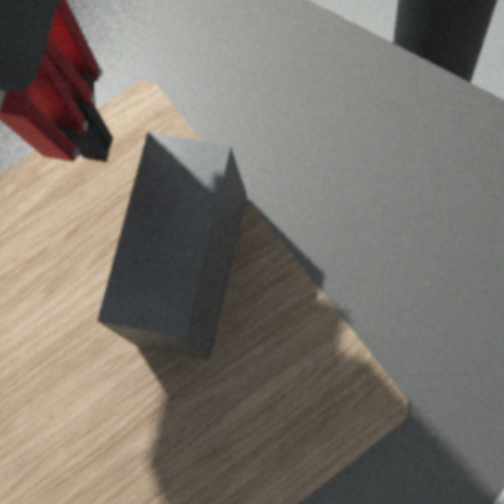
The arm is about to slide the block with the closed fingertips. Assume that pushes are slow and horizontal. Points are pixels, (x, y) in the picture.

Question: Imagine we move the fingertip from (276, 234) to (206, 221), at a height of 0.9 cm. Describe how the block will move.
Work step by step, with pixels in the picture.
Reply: In the picture, it goes mostly left.
The center of mass is at (180, 252). Projected to the push's height, it's at (189, 265).
The push's line passes above the center of mass.
Pushing left, above the center of mass, turns it counterclockwise.
Answer: It slides, and turns counterclockwise by about 15° (seen from above).
